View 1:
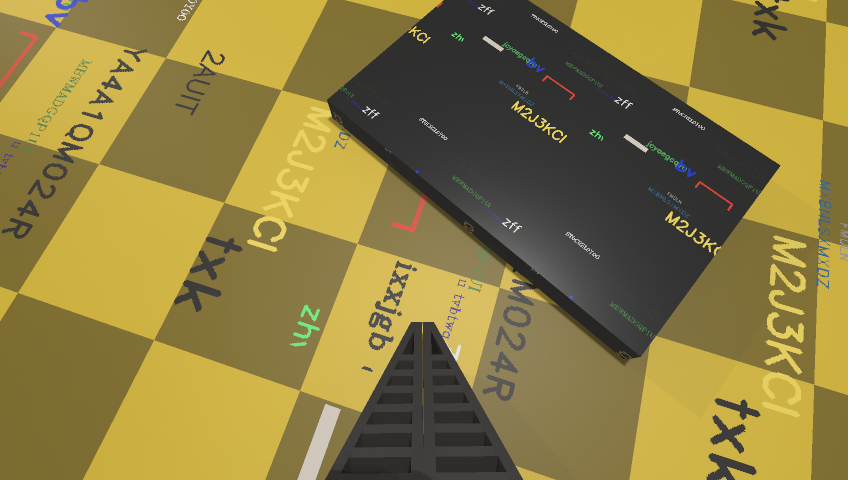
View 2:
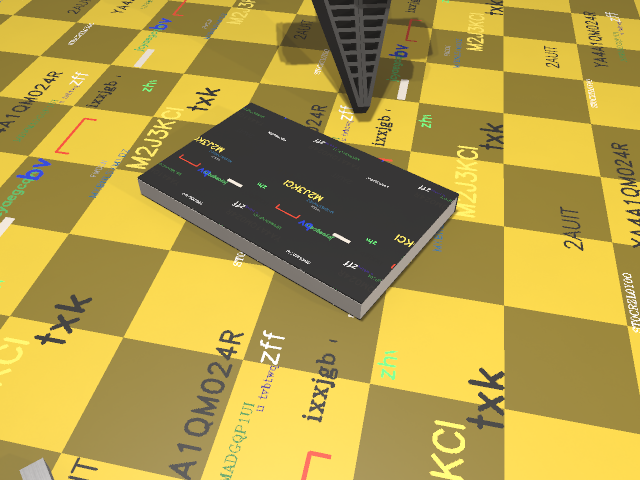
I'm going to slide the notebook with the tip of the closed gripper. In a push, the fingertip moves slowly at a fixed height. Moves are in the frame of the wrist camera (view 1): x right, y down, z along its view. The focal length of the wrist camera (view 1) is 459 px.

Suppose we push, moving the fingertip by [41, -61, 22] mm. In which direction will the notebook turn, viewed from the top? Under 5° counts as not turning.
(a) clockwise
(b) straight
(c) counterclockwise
b
